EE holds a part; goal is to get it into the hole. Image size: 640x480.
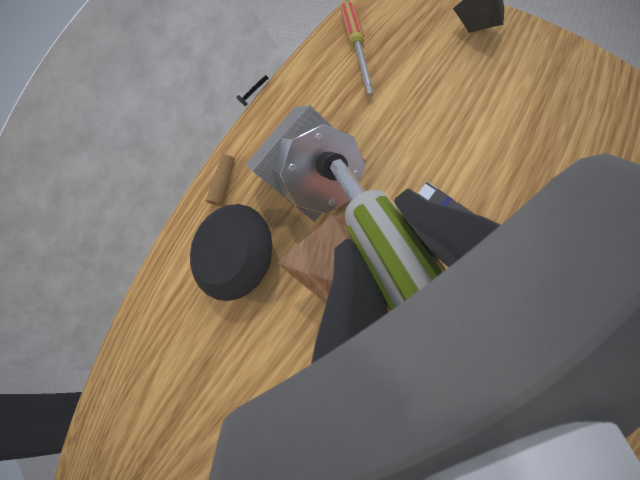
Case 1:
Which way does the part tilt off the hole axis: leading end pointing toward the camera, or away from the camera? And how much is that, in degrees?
Toward, 5 degrees

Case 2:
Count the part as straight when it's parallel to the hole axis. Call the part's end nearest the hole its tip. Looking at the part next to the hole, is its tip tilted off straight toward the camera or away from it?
Its tip is tilted off toward the camera.

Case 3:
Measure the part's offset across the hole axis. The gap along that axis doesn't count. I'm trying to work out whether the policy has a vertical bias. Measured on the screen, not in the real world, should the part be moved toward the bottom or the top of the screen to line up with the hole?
Bottom

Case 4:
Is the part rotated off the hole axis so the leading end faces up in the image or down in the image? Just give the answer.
Up

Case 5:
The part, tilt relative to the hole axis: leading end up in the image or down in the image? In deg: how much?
Up, 20 degrees

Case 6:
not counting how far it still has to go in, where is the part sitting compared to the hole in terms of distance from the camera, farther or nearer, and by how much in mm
nearer, 3.0 mm
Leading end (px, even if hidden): (337, 165)
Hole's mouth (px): (335, 167)
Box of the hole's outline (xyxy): [328, 159, 342, 174]
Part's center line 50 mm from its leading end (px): (371, 215)
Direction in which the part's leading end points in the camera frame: [-0.29, -0.66, 0.70]
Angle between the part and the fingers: 25 degrees
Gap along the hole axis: 7.4 mm
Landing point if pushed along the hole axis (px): (332, 163)
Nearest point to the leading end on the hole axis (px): (340, 168)
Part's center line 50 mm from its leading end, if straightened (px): (381, 180)
